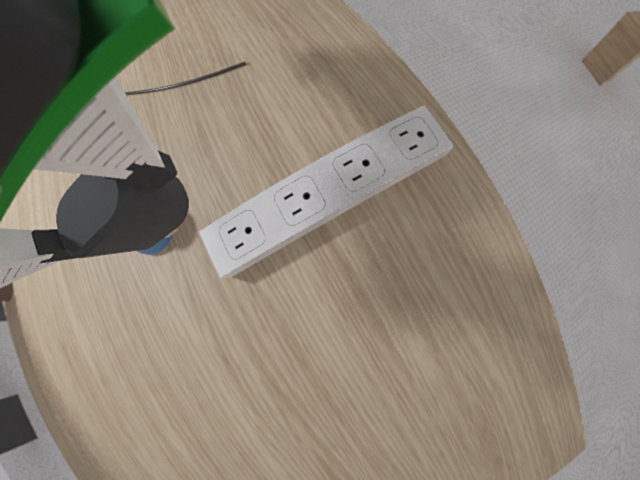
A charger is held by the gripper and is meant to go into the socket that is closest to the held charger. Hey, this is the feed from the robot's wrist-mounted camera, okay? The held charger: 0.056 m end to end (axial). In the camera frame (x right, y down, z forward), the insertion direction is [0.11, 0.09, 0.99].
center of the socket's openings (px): [241, 234]
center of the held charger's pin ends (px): [175, 213]
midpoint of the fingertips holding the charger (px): [119, 210]
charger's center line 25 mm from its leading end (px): [142, 211]
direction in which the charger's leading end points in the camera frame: [0.04, -0.04, 1.00]
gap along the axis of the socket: 84 mm
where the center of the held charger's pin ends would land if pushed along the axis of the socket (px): [241, 234]
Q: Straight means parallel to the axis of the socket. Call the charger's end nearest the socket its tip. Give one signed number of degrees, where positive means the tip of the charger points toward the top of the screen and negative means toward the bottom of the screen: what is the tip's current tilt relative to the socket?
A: 7
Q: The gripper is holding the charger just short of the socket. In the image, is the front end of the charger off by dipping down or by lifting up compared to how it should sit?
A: up
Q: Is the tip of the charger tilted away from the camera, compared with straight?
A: Yes
